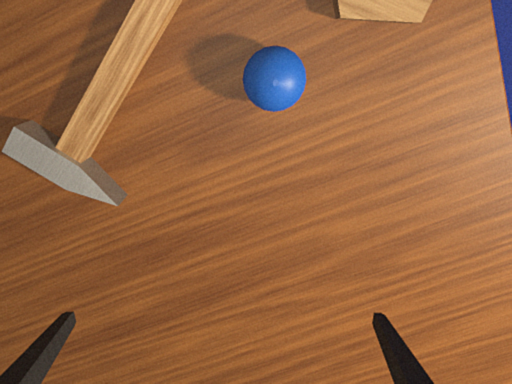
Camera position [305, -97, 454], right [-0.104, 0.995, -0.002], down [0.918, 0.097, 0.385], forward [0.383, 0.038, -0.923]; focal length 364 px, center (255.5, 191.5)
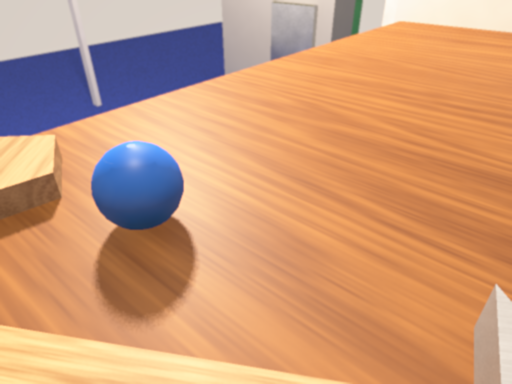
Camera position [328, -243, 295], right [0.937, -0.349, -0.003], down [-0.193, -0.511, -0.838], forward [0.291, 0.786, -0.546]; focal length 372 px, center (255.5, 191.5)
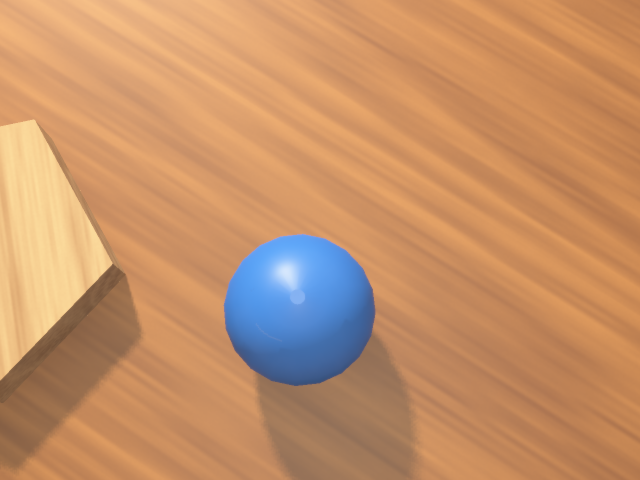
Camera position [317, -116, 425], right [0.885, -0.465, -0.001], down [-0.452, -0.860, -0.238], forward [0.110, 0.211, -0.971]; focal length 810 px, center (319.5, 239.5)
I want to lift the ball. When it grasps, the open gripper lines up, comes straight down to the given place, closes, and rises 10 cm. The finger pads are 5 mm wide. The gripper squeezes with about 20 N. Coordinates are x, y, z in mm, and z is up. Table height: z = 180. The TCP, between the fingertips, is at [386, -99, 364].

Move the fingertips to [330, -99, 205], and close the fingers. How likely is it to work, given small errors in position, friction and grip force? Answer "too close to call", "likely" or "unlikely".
likely

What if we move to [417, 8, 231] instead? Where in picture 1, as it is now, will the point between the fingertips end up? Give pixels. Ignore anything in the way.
[389, 230]

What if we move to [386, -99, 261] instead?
[238, 191]

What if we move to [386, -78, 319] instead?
[280, 247]

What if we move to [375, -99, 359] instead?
[227, 278]

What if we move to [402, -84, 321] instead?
[263, 280]

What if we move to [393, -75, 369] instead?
[298, 354]

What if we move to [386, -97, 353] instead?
[230, 295]

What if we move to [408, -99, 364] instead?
[219, 369]
